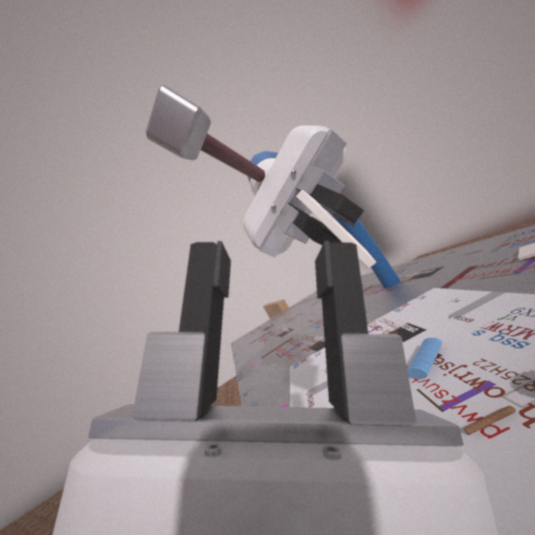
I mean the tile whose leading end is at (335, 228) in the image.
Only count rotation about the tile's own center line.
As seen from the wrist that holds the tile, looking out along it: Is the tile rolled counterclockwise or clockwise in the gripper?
Counterclockwise
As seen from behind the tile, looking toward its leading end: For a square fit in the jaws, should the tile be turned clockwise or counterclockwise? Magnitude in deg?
12° clockwise
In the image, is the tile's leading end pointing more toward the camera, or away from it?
Toward
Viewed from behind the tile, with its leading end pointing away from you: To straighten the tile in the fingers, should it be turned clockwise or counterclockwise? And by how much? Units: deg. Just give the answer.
12° clockwise
